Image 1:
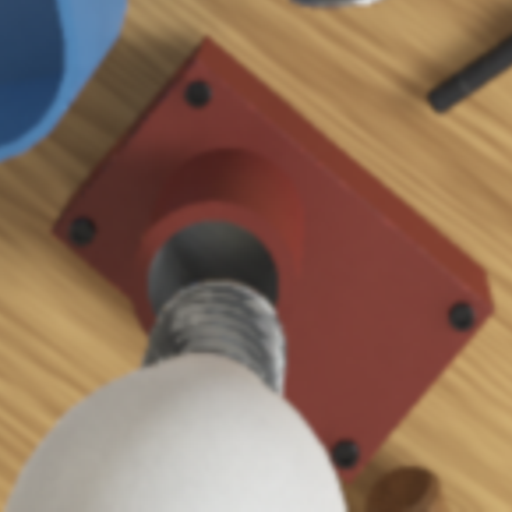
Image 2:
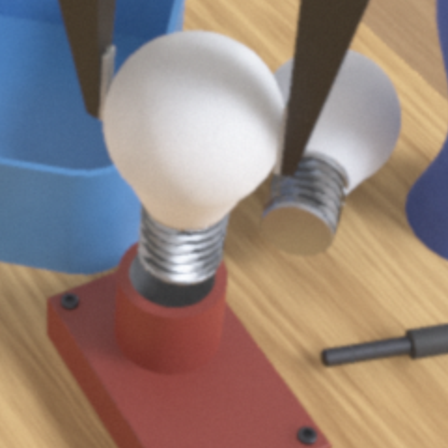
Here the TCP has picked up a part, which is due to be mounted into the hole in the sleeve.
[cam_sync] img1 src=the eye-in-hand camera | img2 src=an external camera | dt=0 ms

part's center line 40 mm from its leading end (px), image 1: (189, 488)
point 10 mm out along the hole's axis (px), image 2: (174, 253)
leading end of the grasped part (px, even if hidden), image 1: (218, 344)
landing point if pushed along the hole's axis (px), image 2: (176, 285)
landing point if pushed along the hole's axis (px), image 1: (227, 303)

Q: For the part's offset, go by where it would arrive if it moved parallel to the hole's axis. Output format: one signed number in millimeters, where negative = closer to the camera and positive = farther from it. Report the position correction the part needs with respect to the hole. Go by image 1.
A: -3
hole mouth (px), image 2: (172, 274)
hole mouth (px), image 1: (213, 285)
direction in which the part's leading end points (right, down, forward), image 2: [0.00, 0.71, 0.71]
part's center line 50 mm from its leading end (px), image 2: (192, 137)
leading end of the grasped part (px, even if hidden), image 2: (179, 253)

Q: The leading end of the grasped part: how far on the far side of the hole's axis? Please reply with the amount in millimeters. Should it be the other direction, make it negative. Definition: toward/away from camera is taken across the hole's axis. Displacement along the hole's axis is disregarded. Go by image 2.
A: -4
